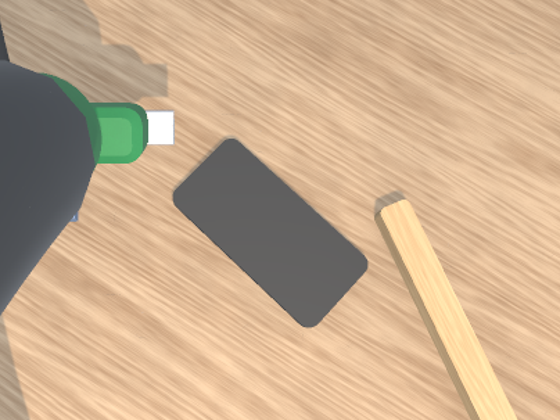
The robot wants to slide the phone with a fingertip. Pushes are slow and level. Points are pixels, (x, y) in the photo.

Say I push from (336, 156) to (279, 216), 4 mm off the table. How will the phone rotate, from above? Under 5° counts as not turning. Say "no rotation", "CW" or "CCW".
no rotation
